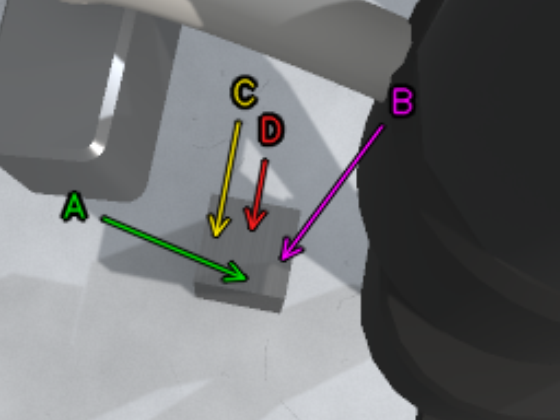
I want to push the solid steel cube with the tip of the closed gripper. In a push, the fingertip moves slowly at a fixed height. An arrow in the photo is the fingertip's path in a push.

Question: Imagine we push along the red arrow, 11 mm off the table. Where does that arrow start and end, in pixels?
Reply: From [265, 160] to [252, 228]

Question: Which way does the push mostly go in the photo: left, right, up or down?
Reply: down

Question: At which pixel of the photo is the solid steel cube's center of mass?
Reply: [246, 255]

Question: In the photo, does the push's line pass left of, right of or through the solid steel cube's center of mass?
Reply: Through it

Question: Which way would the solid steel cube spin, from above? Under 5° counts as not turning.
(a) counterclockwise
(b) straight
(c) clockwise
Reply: b
